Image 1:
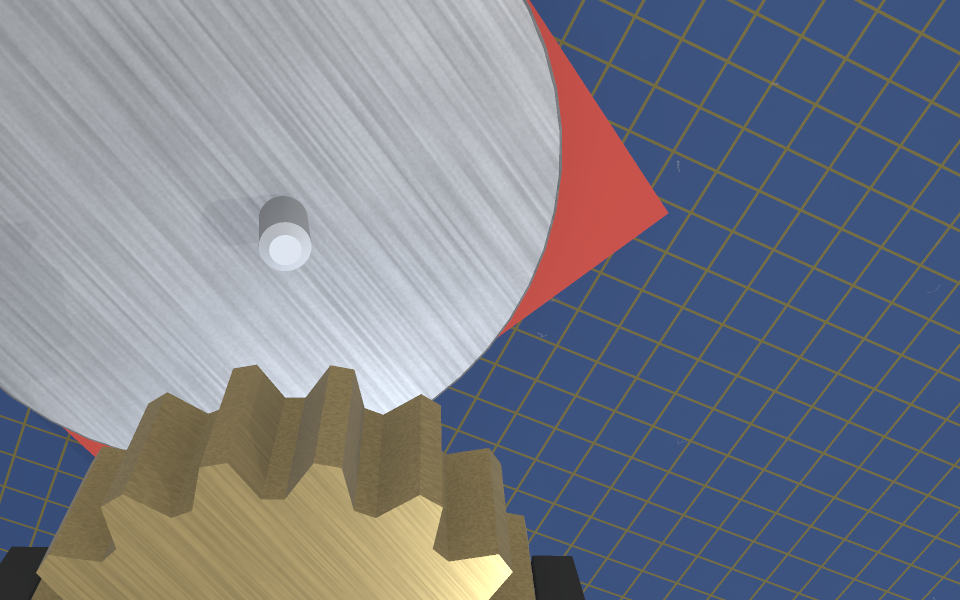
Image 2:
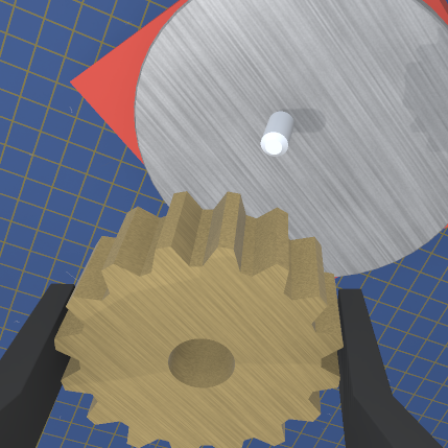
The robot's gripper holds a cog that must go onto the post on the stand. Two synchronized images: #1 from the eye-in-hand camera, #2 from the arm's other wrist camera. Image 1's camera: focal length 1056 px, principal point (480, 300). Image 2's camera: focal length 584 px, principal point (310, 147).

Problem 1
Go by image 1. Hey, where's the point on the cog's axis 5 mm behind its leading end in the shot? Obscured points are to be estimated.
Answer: (298, 587)
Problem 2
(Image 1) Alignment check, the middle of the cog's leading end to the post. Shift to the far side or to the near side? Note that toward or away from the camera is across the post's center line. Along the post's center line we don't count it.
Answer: Near side
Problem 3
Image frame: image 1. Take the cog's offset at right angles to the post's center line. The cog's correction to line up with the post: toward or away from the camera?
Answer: Toward
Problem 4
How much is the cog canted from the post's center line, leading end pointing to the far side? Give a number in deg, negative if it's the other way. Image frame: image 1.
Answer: -3
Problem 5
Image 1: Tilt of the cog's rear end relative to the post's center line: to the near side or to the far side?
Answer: Far side
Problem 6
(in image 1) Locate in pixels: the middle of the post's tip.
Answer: (285, 250)
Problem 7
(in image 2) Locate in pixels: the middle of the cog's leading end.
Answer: (212, 297)
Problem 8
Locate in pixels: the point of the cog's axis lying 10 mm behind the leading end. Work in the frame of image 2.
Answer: (207, 329)
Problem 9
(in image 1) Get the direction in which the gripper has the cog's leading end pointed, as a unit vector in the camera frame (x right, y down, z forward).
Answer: [-0.04, -0.43, 0.90]
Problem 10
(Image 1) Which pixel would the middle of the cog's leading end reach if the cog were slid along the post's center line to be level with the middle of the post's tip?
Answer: (286, 294)
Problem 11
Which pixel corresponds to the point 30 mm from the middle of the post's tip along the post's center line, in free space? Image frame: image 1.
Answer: (289, 308)
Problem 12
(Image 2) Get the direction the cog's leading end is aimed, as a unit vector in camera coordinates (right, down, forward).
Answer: [-0.04, -0.43, 0.90]
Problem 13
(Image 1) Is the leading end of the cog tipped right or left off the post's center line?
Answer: Right
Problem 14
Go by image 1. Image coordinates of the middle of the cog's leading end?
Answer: (303, 560)
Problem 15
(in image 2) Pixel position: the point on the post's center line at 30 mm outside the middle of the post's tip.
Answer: (258, 191)
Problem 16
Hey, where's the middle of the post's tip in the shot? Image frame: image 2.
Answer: (273, 147)
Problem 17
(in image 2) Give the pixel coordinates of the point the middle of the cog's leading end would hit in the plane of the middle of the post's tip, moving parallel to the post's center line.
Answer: (274, 124)
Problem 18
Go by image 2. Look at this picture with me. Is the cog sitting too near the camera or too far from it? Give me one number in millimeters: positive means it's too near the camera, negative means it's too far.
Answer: +9 mm
